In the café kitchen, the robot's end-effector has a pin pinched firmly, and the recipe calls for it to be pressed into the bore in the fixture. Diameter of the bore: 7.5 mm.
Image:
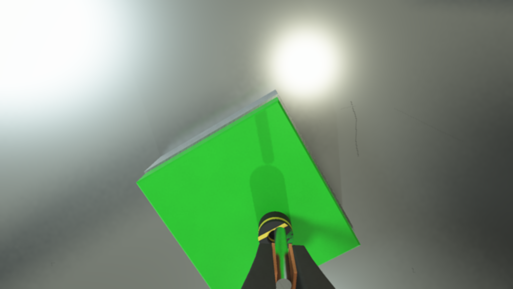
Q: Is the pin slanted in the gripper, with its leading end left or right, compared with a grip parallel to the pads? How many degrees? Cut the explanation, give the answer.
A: right, 2°

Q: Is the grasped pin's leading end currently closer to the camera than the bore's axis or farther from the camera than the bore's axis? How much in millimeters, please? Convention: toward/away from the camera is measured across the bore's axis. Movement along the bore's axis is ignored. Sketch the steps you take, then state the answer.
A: Leading end at [280, 232], bore at [275, 237]
Gap along the axis ≈ 3.1 mm
Pushed straight in, it lands at [279, 228]
Its miss has a component of 8.2 px closer to the camera
Scale that way ≈ 1.93 px/mm
Offset = 8.2 / 1.93 = 4.2 mm
Answer: closer, 4.2 mm

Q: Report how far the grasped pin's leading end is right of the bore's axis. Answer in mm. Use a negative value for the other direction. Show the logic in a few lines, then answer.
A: Leading end at [280, 232], bore at [275, 237]
Gap along the axis ≈ 3.1 mm
Pushed straight in, it lands at [279, 228]
Its miss has a component of 4.7 px right
Scale that way ≈ 2.12 px/mm
Offset = 4.7 / 2.12 = 2.2 mm
Answer: 2.2

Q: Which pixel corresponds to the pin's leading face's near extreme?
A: [279, 226]

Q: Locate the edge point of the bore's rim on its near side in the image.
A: [275, 230]

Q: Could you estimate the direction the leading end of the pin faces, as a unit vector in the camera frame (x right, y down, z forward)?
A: [0.04, -0.23, 0.97]

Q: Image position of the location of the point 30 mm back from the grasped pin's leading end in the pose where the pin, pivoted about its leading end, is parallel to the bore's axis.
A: [284, 271]
